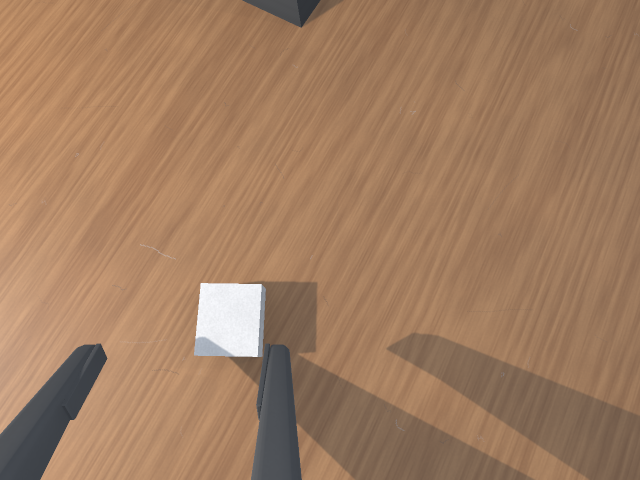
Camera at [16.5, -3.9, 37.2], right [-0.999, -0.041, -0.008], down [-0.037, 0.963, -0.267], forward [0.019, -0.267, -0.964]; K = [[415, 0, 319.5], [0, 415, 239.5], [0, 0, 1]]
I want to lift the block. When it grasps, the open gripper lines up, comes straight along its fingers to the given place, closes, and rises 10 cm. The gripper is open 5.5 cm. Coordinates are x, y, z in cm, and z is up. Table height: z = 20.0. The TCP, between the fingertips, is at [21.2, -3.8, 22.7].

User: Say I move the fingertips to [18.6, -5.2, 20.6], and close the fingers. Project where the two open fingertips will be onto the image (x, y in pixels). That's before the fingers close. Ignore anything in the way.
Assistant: [201, 318] and [340, 318]

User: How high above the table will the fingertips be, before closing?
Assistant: 0.6 cm

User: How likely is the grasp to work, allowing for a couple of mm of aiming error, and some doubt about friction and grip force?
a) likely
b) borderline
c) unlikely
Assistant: b

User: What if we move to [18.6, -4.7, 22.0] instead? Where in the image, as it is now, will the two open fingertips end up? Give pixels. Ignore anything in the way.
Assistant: [190, 328] and [342, 328]

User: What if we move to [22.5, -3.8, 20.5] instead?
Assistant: [100, 349] and [241, 349]

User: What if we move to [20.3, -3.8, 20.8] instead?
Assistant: [154, 352] and [297, 352]
